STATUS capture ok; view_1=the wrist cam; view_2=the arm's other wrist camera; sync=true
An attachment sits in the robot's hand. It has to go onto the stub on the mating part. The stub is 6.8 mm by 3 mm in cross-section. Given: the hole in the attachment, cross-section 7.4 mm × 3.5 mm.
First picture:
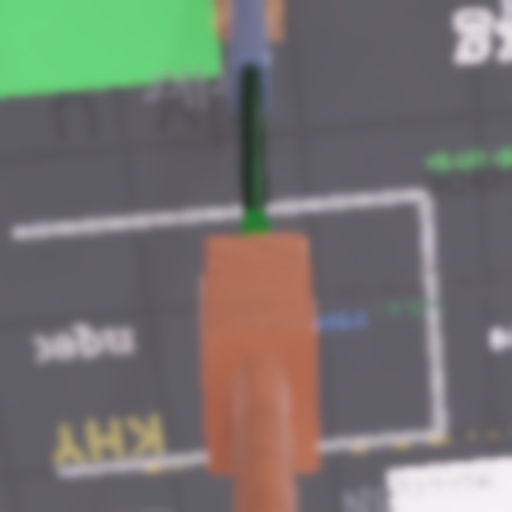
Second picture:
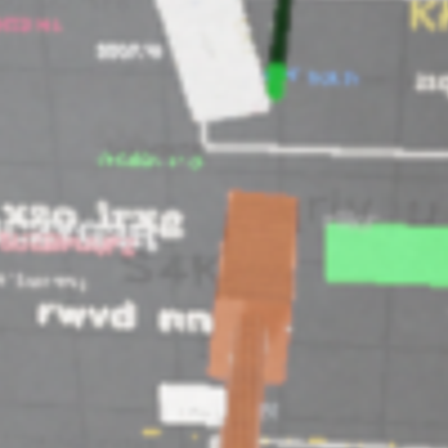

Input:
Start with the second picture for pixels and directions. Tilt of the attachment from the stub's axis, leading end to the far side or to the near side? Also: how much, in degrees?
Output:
near side, 0.2 degrees
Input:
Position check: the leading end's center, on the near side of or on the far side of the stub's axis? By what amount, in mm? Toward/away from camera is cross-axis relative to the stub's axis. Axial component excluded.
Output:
far side, 5 mm
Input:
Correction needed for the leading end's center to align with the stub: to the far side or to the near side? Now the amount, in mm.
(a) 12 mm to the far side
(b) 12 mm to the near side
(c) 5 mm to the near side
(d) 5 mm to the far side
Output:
c
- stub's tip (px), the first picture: (255, 239)
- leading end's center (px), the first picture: (257, 301)
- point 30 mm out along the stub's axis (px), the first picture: (259, 355)
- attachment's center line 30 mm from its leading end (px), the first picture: (262, 449)
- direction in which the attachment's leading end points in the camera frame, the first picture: [-0.08, -0.50, 0.86]
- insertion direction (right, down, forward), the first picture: [-0.08, -0.50, 0.86]
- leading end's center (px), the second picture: (260, 230)
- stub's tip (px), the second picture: (275, 82)
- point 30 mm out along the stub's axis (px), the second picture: (263, 202)
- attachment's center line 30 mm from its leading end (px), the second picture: (244, 391)
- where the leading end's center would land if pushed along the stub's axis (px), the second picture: (272, 111)
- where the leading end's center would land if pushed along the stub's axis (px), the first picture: (254, 193)
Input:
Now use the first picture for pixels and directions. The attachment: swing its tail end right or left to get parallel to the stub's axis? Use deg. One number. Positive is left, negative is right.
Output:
0.0
